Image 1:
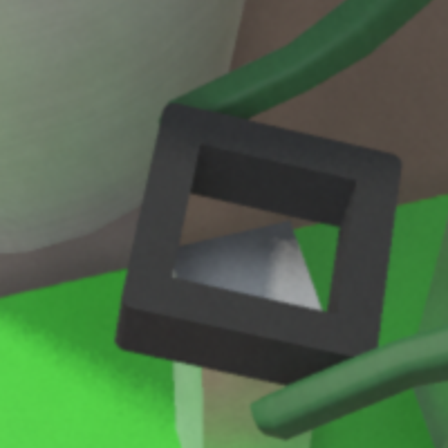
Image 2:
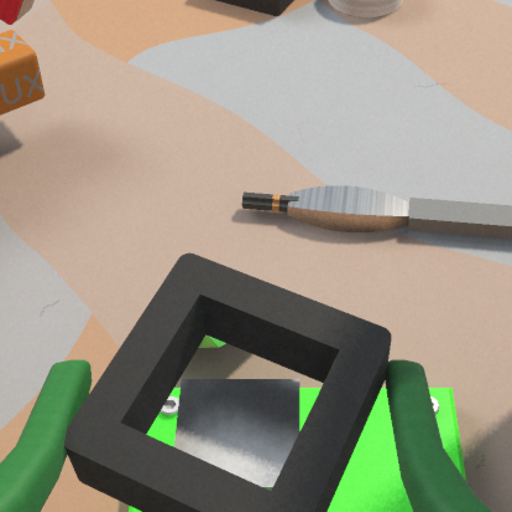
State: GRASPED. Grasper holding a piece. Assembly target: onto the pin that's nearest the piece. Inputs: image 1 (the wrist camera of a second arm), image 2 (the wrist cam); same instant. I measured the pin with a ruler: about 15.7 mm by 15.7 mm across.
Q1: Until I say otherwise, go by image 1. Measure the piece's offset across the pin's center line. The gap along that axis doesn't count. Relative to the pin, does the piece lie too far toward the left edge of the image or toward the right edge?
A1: It lies too far toward the right edge.
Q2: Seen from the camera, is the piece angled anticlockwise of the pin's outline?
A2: No
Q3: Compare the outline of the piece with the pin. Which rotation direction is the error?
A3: Clockwise
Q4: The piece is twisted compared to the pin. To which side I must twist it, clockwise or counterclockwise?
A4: Counterclockwise
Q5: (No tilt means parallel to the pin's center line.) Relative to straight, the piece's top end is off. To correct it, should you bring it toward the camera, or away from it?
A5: toward
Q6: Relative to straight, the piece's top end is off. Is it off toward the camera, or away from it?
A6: away
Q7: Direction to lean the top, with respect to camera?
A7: Toward the camera.
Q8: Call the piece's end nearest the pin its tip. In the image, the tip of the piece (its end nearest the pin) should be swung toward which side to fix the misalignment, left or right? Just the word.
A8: right
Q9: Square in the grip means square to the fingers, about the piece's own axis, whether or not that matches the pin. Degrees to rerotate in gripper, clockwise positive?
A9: -25°
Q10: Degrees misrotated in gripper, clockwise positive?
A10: +25°
